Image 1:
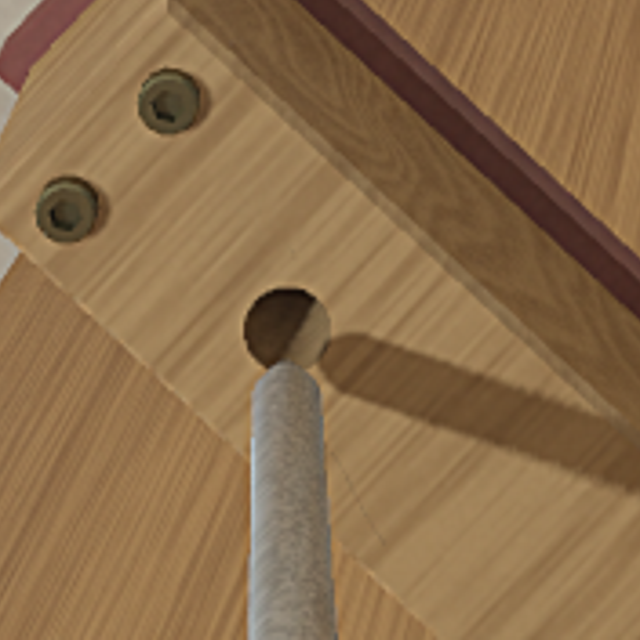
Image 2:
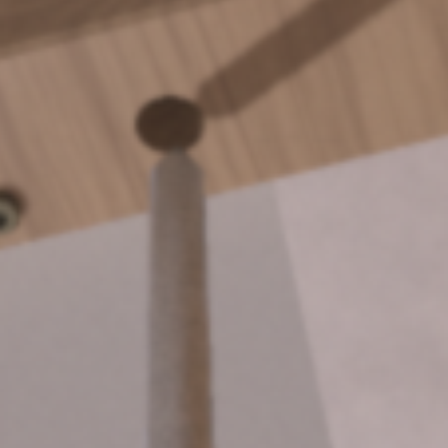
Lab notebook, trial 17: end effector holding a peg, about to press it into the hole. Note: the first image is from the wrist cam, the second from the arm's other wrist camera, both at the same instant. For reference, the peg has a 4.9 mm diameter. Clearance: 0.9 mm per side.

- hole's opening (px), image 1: [287, 330]
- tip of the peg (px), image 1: [286, 372]
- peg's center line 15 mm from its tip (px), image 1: [290, 535]
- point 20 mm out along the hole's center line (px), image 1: [292, 541]
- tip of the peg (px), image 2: [176, 155]
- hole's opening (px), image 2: [170, 124]
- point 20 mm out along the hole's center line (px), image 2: [171, 287]
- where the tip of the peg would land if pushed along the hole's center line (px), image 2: [176, 129]
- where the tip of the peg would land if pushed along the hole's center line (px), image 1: [285, 340]
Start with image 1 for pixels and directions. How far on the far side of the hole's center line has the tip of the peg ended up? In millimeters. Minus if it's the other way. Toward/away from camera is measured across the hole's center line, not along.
0.7
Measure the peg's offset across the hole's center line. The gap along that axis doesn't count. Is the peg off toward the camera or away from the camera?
away from the camera
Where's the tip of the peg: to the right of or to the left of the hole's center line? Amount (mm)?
0.2 mm left
